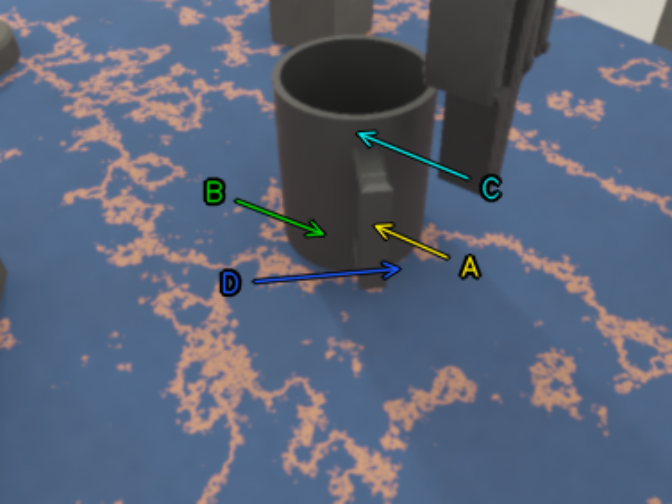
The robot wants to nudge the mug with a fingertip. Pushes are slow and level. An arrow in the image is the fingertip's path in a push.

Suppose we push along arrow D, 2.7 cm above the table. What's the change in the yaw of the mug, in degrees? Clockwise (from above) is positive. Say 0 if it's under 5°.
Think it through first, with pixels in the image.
The push goes from [254, 281] to [398, 269].
In the image, it goes mostly right.
The center of mass is at [355, 172]. Projected to the push's height, it's at [355, 191].
The push's line passes below the center of mass.
Pushing right, below the center of mass, turns it counterclockwise.
Answer: -33
